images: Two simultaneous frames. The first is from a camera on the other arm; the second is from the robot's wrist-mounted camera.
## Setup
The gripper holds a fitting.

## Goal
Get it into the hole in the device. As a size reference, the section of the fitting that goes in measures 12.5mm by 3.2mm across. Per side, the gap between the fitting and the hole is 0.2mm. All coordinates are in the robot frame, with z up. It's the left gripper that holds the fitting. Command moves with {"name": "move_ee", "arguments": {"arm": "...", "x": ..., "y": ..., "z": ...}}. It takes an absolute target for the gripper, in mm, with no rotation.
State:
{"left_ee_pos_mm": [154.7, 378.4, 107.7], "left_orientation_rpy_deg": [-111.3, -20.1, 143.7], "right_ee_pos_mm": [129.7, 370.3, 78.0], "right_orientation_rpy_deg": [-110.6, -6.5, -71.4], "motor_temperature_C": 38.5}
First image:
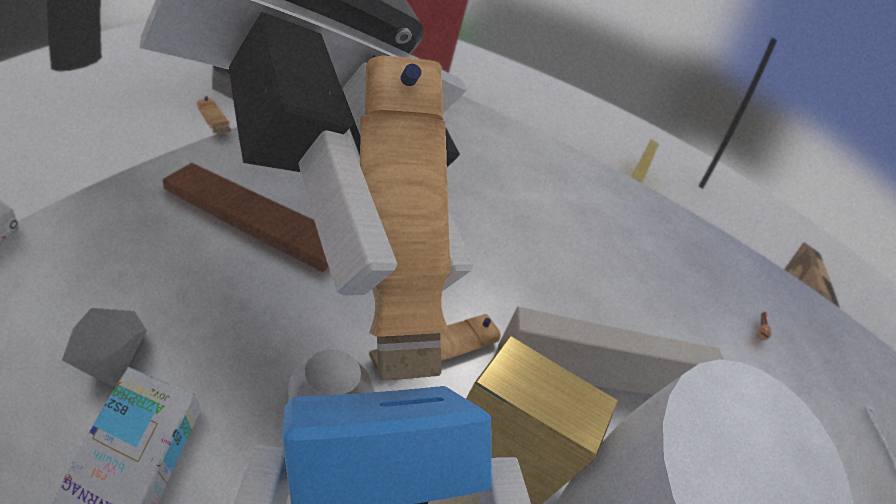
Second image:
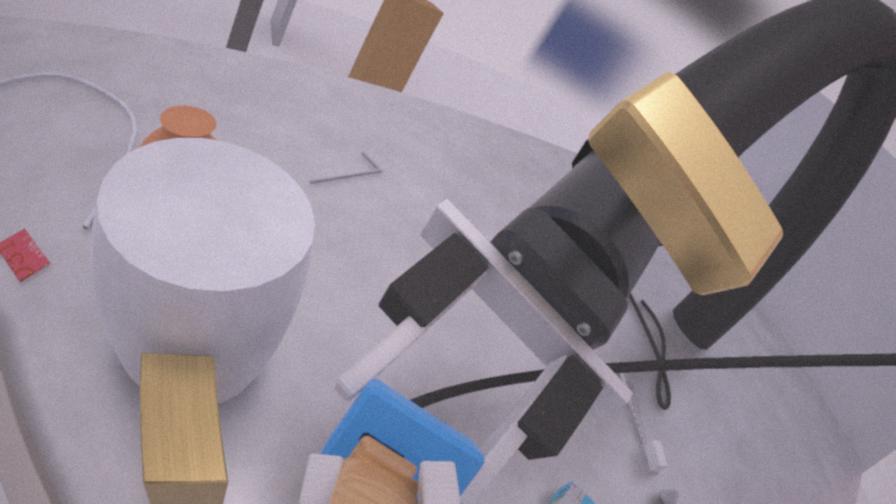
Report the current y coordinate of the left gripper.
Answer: 378.4
